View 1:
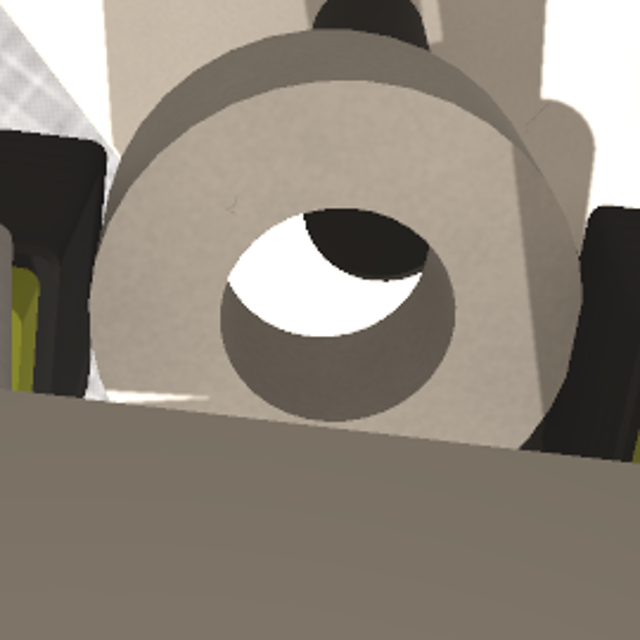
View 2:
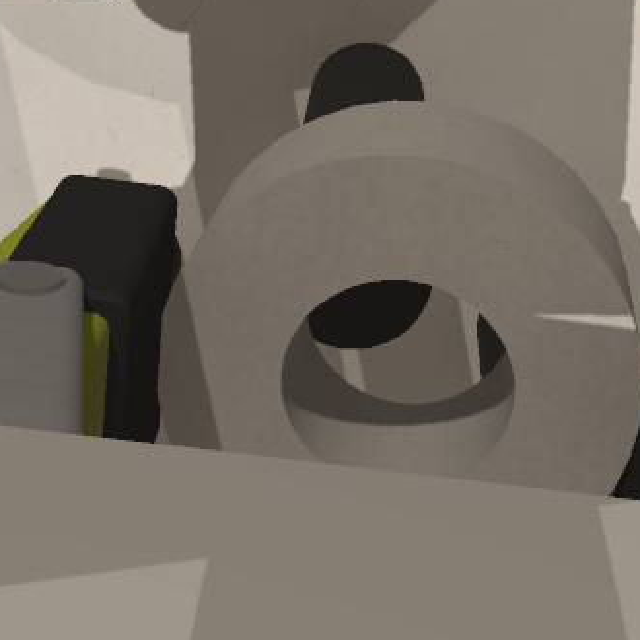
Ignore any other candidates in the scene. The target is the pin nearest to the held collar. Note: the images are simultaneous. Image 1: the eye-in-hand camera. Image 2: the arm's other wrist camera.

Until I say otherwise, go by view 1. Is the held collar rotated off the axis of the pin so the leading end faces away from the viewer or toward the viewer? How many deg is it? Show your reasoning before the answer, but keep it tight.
Leading end at (325, 242)
10 mm back along its center line: (333, 287)
If it were straight, that would be at (324, 287)
The difference has a component of 0.9 px away from the viewer
At about 10.7 px/mm, that's 0.9 / 10.7 = 0.1 mm
Its tail end leans asin(0.1 / 10) = 1° that way, so its leading end points toward the viewer
Final answer: Toward, 1°
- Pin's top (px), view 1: (384, 211)
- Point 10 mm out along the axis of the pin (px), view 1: (387, 251)
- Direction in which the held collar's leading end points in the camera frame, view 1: [-0.07, -0.36, 0.93]
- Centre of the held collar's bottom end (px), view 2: (410, 310)
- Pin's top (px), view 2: (351, 280)
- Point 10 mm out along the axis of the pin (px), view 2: (348, 323)
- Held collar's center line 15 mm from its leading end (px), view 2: (398, 382)
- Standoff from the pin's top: 7.4 mm
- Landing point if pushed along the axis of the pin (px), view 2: (410, 279)
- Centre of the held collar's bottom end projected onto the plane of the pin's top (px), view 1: (325, 212)

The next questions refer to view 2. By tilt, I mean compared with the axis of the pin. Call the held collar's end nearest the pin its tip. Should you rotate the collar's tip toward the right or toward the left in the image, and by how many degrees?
Toward the left, 4°

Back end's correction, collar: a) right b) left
a
